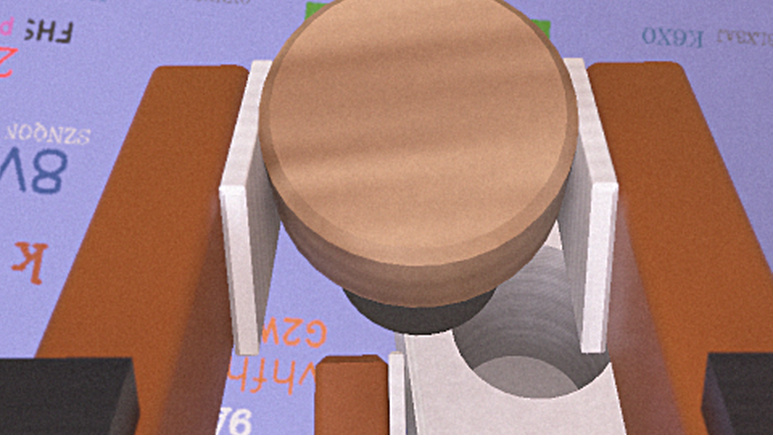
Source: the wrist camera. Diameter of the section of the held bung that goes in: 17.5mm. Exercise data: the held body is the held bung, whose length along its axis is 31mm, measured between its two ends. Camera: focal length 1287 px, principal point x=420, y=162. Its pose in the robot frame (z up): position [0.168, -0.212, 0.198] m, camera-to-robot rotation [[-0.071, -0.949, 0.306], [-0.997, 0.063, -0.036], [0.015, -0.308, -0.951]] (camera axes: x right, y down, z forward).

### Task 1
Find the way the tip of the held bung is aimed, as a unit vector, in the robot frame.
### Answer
[-0.12, -0.01, -0.99]
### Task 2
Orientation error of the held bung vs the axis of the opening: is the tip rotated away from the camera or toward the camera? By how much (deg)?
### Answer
Away, 8°
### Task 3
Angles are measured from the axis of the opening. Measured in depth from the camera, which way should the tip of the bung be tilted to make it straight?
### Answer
Toward the camera
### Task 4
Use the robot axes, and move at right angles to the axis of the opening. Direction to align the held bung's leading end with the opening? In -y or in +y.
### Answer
-y
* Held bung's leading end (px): x=419, y=253
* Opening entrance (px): x=535, y=319
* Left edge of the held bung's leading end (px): x=335, y=246
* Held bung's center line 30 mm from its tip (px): x=418, y=115
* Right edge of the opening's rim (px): x=620, y=326
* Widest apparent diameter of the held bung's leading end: 169 px
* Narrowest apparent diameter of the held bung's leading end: 158 px
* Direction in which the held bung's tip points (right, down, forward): [0.00, 0.42, 0.91]
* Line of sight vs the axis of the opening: 26°
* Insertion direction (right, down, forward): [0.00, 0.54, 0.84]
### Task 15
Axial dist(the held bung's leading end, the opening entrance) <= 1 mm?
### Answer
No
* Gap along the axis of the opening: 14.4 mm
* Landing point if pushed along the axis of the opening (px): x=419, y=317
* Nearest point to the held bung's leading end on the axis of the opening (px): x=546, y=255
